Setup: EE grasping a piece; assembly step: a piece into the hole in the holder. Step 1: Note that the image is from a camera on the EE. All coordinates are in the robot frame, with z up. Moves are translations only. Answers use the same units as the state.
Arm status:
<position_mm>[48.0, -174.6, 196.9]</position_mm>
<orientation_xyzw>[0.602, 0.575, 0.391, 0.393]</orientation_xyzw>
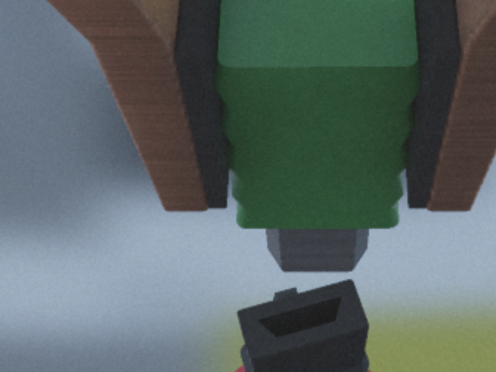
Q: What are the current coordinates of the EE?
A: [48.0, -174.6, 196.9]

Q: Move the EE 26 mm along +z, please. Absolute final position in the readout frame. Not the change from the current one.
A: [48.0, -174.6, 222.9]

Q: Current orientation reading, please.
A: [0.602, 0.575, 0.391, 0.393]
